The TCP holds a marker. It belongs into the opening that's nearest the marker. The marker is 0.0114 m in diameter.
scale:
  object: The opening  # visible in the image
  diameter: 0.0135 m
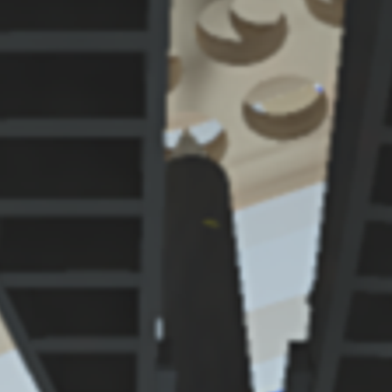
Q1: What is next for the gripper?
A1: Tilt the marker's tail end 8.1 deg away from the camera, pivoting on its leading end. Shift the marker 4.0 mm away from the camera. Then push it straight in.
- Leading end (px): (186, 131)
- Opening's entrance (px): (185, 144)
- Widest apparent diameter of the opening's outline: 87 px
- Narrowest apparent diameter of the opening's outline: 63 px
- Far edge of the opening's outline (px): (187, 175)
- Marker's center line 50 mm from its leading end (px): (204, 344)
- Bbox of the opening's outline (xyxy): [142, 112, 228, 175]
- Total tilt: 8.1 deg
